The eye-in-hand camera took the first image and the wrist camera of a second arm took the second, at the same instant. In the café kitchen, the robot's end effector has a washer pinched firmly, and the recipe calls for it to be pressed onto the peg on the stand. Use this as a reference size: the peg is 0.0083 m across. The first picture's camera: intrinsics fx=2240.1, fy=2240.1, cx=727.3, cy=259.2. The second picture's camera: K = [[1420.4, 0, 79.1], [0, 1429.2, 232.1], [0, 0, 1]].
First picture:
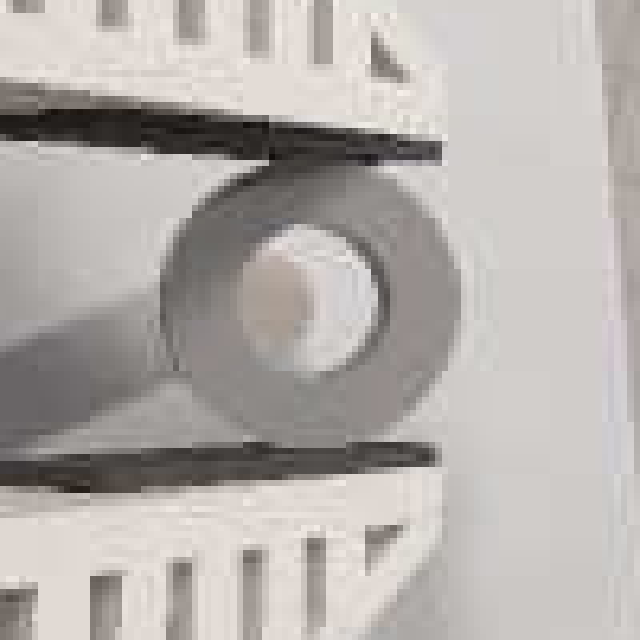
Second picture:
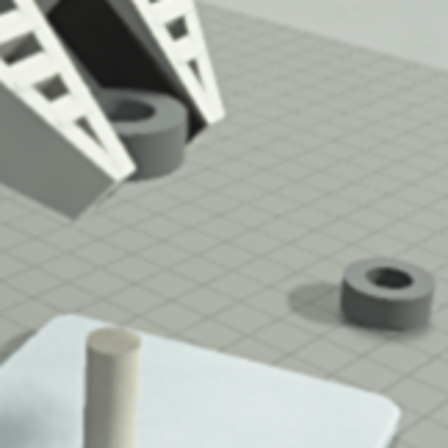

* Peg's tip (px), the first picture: (260, 305)
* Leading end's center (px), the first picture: (302, 301)
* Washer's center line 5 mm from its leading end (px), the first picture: (311, 302)
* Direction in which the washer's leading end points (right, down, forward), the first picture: [-0.30, 0.00, 0.95]
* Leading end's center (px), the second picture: (120, 157)
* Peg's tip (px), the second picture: (113, 340)
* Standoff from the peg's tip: 29 mm
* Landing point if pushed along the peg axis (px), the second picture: (112, 337)
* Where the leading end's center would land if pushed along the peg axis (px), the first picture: (253, 298)
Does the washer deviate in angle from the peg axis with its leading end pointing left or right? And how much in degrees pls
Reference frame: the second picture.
Right, 0.8°
